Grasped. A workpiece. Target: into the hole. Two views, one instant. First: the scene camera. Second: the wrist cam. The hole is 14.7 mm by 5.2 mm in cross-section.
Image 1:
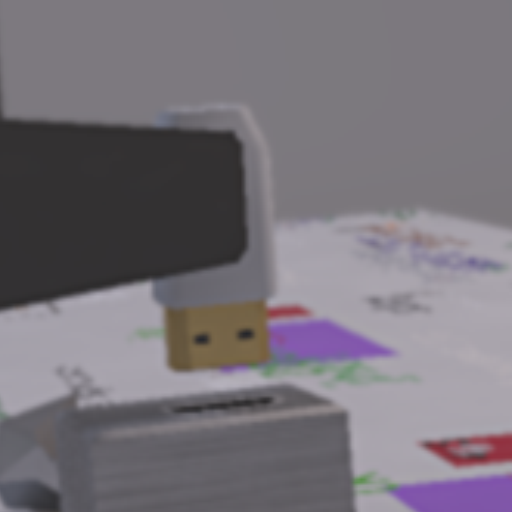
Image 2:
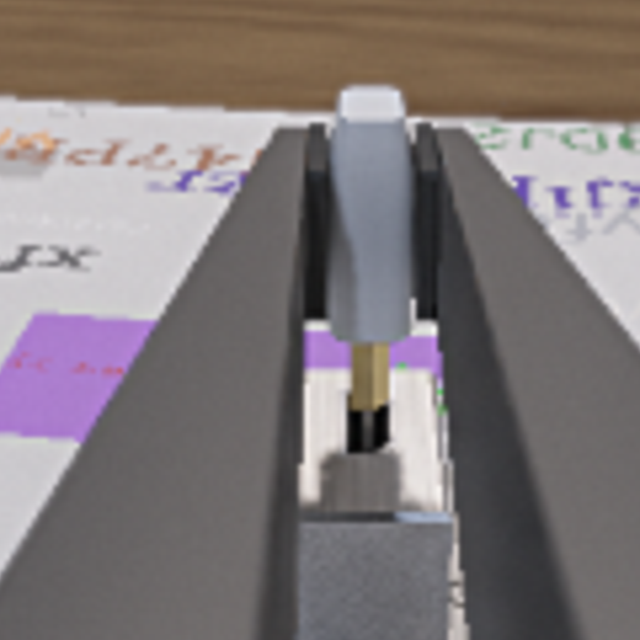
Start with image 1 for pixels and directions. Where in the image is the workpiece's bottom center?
(221, 366)

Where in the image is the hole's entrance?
(225, 405)

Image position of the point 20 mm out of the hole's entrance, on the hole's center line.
(213, 259)

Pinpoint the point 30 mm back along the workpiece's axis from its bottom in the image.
(204, 146)

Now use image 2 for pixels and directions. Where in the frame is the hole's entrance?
(368, 422)

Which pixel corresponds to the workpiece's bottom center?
(368, 383)

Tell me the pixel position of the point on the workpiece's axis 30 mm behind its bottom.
(371, 146)

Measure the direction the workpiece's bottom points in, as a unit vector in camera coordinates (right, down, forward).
[-0.01, 0.98, 0.20]

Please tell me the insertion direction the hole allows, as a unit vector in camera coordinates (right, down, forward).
[-0.01, 0.98, 0.20]

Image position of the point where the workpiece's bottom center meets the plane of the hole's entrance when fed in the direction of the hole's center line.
(368, 422)

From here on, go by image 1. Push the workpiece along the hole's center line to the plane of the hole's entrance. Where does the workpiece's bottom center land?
(224, 405)
